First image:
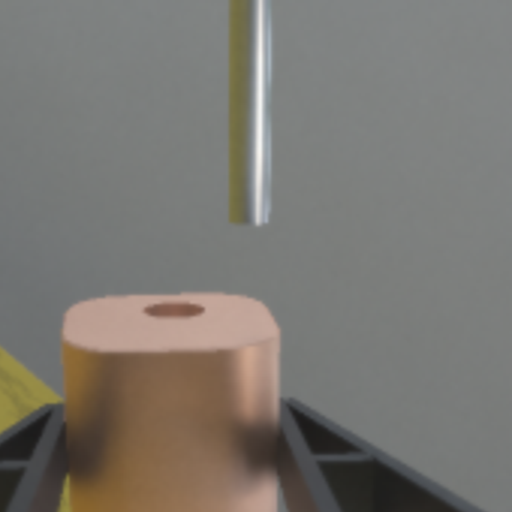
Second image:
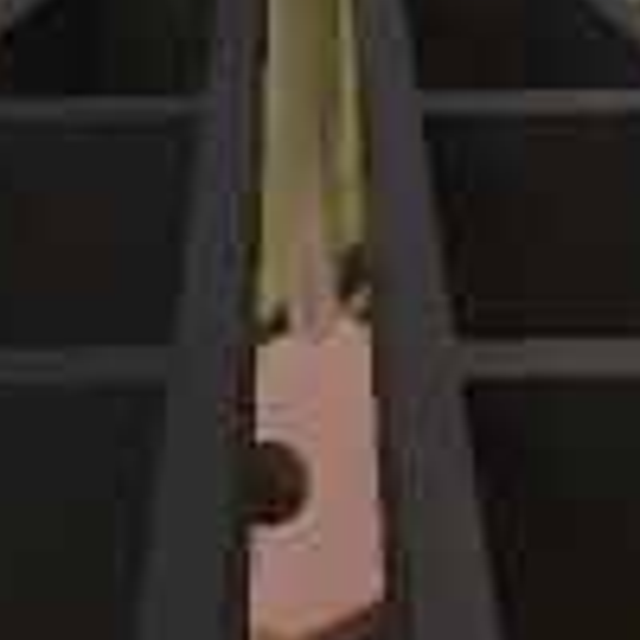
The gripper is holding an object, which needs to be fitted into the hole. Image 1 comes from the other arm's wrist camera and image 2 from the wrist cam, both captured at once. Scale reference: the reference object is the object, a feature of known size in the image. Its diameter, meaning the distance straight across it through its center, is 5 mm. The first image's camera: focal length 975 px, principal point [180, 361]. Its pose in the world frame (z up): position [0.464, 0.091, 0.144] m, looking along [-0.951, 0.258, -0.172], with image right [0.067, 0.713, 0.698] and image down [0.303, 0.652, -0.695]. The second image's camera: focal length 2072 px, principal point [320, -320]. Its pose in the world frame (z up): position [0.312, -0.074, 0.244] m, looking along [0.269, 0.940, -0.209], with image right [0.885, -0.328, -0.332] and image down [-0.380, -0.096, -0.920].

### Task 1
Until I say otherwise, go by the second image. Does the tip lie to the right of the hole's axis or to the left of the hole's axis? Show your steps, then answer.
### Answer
Tip at [313, 318], hole at [268, 483]
Gap along the axis ≈ 13.8 mm
Pushed straight in, it lands at [314, 361]
Its miss has a component of 50.9 px to the right
Scale that way ≈ 9.55 px/mm
Offset = 50.9 / 9.55 = 5.3 mm
So: right

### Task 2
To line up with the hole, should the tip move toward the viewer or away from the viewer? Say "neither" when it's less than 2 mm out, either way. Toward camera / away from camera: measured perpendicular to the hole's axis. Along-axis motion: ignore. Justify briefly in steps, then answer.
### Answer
The second image: tip at [313, 318], hole at [268, 483]
The first image: tip at [248, 221], hole at [174, 310]
Let g be the gap along the axis, d the offset away from the second image's camera, and s the offset to the right in the second image
s ≈ 5.3 mm
In the second image it looks 15.0 mm out along the axis: 0.25 g + 0.97 d - 0.05 s = 15.0
In the first image it looks 10.9 mm out along the axis: 0.97 g - 0.09 d - 0.24 s = 10.9
Solving: g = 13.7 mm, d = 12.2 mm
So: toward
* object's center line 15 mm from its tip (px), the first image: [249, 96]
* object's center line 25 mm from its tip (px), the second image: [312, 228]
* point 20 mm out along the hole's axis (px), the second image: [264, 427]
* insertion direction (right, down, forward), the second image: [0.00, 0.58, 0.81]
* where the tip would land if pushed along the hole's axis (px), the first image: [247, 327]
